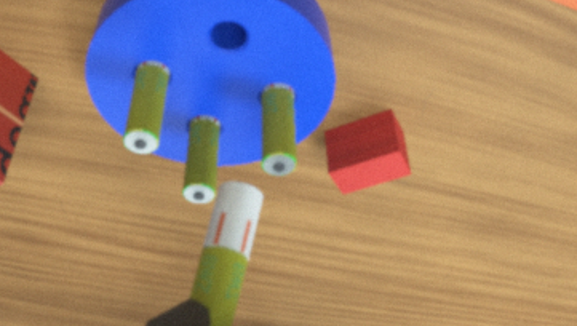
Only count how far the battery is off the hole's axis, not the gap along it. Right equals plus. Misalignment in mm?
5.0 mm
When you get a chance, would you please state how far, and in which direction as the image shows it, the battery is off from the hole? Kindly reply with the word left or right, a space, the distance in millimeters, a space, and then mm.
right 5.0 mm
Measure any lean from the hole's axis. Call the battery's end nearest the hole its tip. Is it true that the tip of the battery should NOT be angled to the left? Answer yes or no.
no
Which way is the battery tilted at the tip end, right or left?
Right
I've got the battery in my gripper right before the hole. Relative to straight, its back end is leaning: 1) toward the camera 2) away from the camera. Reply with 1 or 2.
2
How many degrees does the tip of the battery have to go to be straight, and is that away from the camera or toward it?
11°, away from the camera
